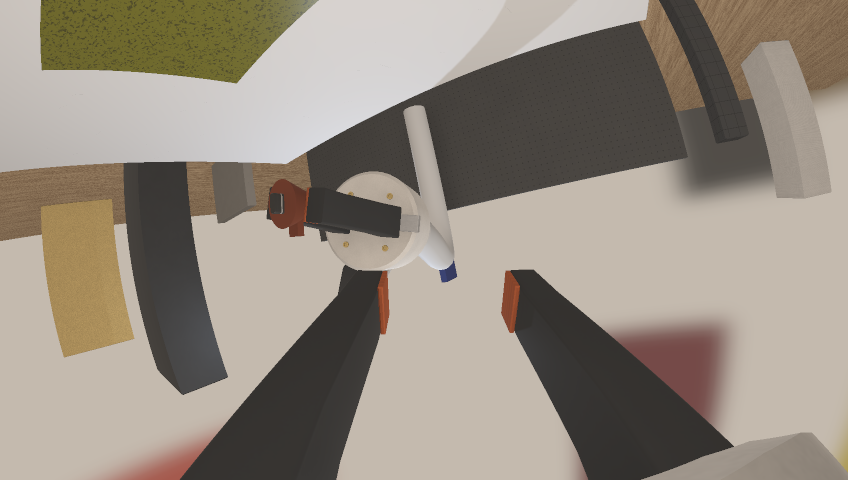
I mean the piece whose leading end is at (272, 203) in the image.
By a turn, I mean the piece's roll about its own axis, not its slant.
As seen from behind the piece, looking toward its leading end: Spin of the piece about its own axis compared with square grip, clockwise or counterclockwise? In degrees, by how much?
7° clockwise
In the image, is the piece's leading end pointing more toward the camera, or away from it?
Toward
